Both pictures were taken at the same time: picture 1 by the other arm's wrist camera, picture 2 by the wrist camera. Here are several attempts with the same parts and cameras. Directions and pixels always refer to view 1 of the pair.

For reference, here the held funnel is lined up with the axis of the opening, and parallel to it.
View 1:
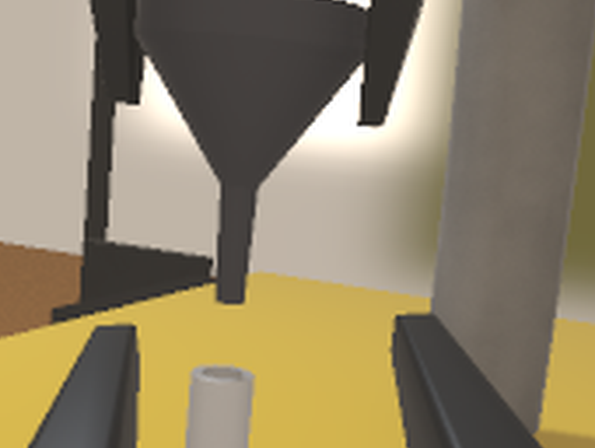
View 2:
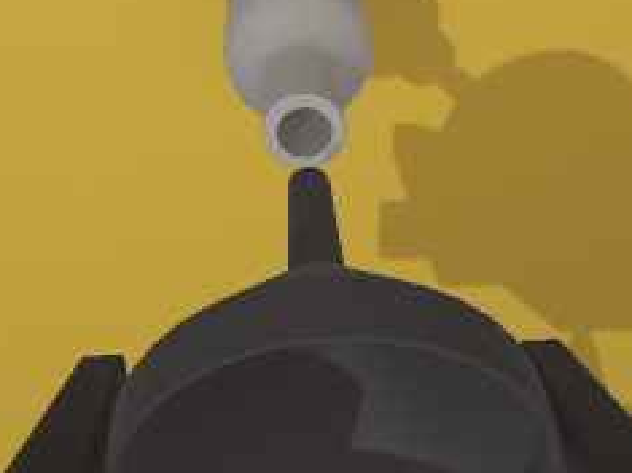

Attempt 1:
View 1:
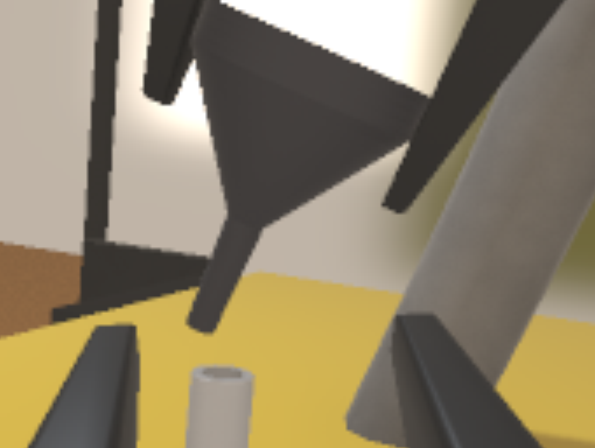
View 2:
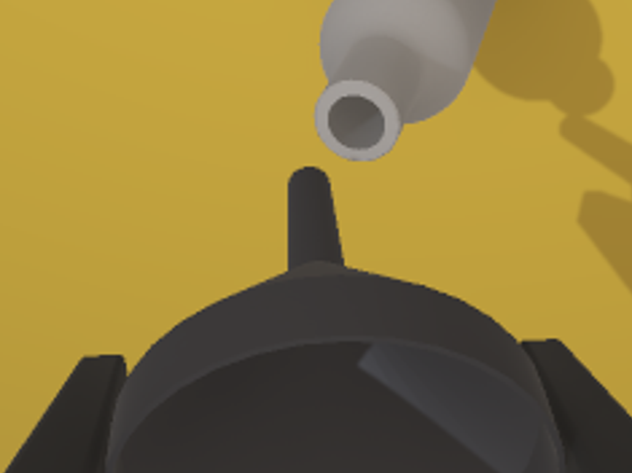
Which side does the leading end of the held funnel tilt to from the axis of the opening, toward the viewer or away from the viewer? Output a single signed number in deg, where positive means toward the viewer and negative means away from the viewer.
-6
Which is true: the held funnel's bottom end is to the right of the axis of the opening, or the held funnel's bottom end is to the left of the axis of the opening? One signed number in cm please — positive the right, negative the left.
-0.67
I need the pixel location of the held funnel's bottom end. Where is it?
(199,327)
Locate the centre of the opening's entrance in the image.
(223,372)
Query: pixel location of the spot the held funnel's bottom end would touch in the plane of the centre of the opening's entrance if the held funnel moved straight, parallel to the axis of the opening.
(195,376)
